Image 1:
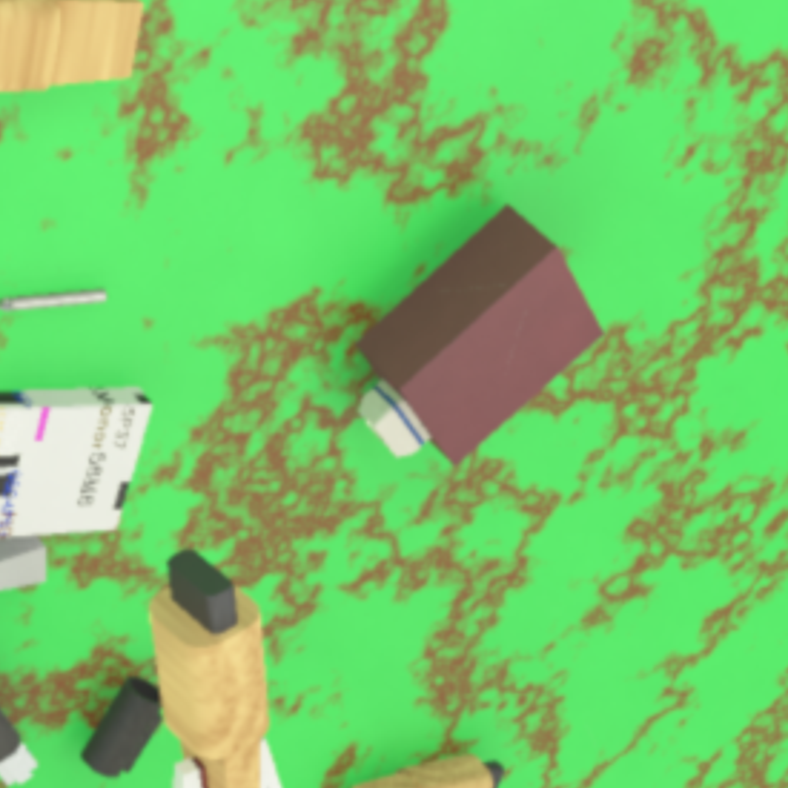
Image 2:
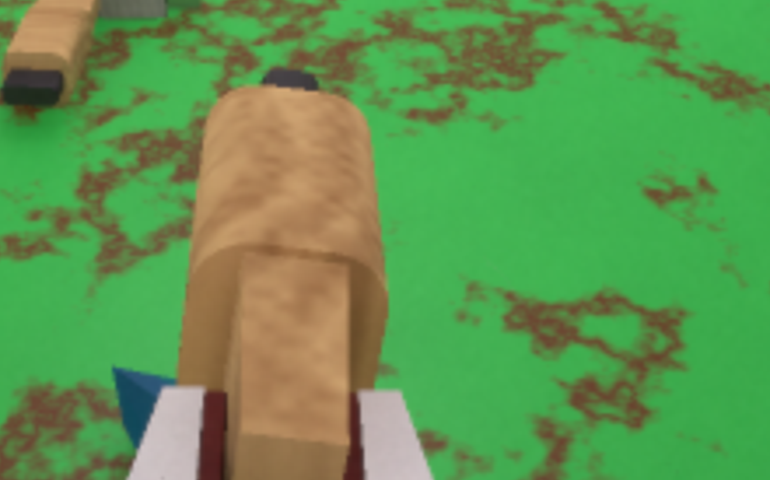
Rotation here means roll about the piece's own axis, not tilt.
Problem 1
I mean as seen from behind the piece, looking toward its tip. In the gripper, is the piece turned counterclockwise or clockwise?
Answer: Clockwise
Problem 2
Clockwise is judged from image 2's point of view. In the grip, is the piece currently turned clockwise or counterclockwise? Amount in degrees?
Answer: Clockwise, 8°
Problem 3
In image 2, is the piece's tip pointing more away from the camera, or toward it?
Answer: Away
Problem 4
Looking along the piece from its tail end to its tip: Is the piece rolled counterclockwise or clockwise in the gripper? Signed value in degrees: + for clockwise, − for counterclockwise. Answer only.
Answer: +8
